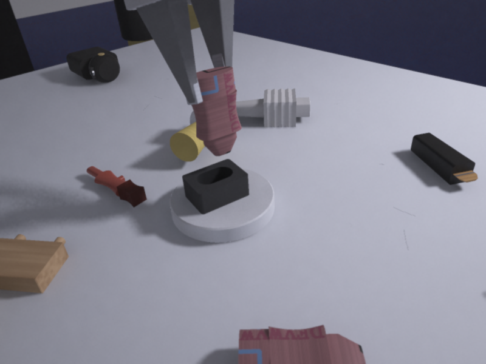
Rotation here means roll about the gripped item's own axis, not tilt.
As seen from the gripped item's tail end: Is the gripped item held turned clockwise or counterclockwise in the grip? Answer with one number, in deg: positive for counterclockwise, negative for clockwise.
-31
